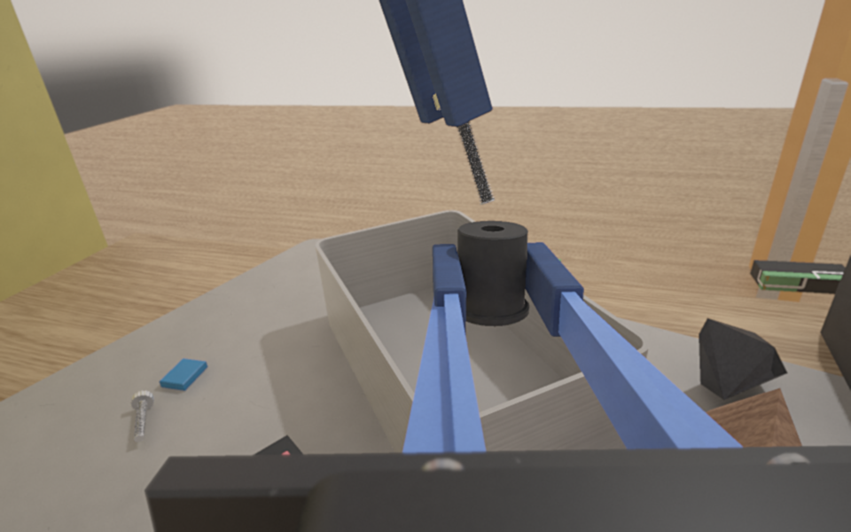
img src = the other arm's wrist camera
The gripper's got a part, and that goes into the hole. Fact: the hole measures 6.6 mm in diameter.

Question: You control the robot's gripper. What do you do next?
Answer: Tilt the part's rear end 19 deg right and 7 deg toward the camera, pivoting on its leading end. Move the part 1.6 mm right and 13.1 mm toward the camera. Then slide it straight in.
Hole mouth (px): (492, 228)
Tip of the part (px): (487, 202)
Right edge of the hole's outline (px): (504, 228)
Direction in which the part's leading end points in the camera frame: [0.32, 0.93, 0.16]
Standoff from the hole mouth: 4.6 mm
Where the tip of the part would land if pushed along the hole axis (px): (487, 217)
